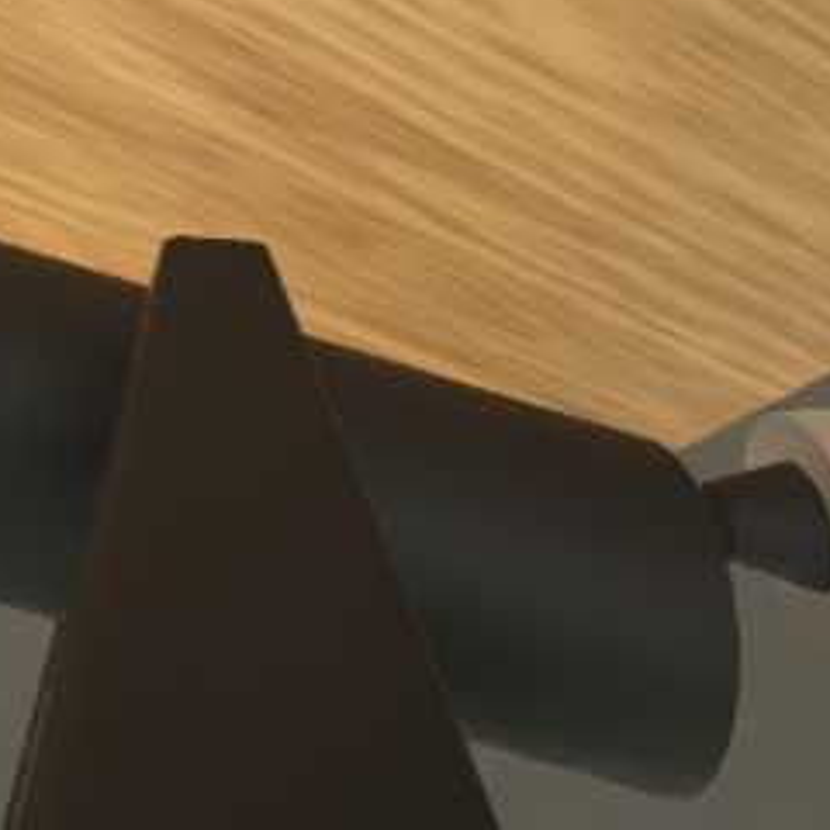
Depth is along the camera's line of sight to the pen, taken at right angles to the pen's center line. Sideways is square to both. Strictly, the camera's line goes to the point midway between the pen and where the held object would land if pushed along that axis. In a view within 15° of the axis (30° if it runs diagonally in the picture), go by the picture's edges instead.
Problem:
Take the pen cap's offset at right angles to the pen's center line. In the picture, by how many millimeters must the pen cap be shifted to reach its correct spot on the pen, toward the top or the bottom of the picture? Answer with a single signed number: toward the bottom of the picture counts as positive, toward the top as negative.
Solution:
-5 mm
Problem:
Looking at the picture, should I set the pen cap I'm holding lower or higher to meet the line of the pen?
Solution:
higher
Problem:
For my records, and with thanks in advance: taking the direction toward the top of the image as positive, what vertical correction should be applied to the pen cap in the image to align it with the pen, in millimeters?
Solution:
+5 mm
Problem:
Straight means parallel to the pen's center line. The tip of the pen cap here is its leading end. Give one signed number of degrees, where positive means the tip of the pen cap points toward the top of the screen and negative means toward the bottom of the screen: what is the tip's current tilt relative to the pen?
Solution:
-10
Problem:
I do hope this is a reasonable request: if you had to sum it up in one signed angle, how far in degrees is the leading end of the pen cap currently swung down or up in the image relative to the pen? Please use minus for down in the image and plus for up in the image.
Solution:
-10°
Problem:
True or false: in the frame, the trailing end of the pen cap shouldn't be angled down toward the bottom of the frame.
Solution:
False
